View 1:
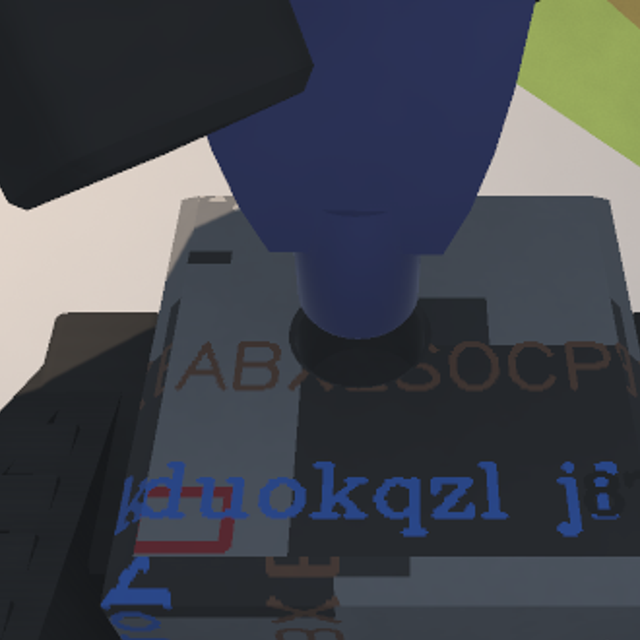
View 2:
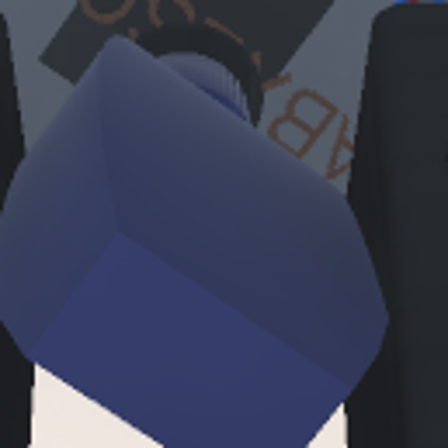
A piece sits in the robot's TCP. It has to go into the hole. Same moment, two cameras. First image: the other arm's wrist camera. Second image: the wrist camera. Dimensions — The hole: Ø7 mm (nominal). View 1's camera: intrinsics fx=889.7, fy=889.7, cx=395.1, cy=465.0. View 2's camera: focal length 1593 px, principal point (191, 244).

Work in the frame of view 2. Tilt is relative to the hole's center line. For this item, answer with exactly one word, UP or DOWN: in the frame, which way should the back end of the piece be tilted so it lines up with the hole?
DOWN

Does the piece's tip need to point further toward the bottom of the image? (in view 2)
No

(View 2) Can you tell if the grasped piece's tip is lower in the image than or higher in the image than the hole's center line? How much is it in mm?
Lower, 0.1 mm

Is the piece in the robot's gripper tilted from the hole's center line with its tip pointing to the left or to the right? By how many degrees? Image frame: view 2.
0°
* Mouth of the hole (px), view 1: (360, 332)
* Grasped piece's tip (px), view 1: (358, 294)
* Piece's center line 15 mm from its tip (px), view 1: (353, 19)
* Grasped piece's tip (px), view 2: (183, 115)
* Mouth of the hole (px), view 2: (184, 98)
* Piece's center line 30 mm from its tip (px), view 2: (188, 328)
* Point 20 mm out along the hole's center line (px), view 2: (184, 231)
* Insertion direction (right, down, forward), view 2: [0.00, -0.34, 0.94]
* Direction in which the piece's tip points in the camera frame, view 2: [-0.01, -0.29, 0.96]
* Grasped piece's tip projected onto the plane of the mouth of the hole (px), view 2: (183, 101)
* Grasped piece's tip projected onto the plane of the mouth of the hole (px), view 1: (360, 330)
